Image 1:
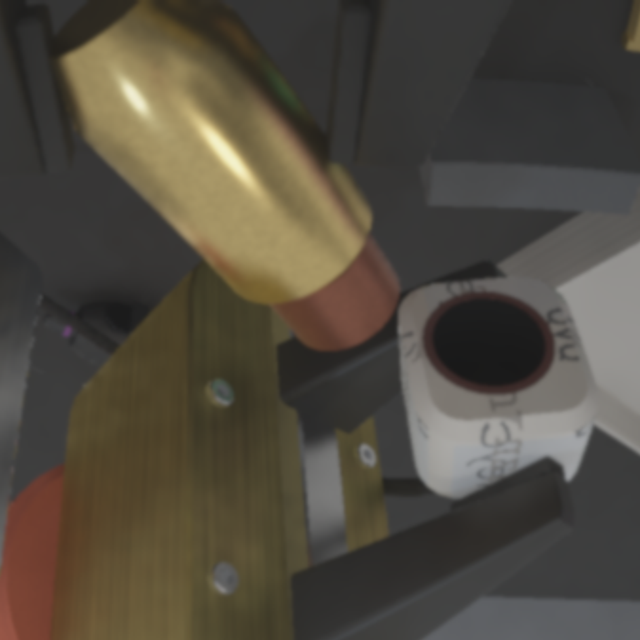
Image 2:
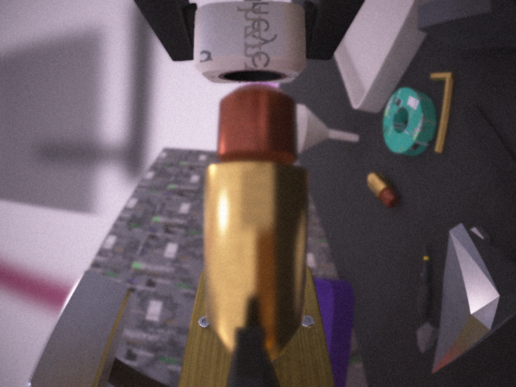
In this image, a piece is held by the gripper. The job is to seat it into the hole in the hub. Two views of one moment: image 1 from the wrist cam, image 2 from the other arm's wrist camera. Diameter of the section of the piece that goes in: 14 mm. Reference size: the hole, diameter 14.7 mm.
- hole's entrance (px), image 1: (489, 340)
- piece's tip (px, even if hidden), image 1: (351, 311)
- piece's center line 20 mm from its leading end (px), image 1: (267, 202)
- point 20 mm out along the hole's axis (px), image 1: (497, 221)
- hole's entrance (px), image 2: (252, 76)
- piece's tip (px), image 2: (258, 95)
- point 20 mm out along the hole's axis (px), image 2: (252, 154)
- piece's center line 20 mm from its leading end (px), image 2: (256, 206)
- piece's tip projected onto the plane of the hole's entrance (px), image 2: (258, 60)
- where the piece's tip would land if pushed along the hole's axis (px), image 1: (356, 346)
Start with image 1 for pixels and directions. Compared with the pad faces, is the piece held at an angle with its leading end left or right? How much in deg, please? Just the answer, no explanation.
32° right
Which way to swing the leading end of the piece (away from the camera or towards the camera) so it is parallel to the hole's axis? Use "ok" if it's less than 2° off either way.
towards
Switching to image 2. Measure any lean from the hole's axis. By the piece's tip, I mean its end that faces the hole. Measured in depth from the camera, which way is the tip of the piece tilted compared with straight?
Away from the camera
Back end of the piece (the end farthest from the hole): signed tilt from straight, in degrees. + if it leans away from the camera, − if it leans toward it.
-19°
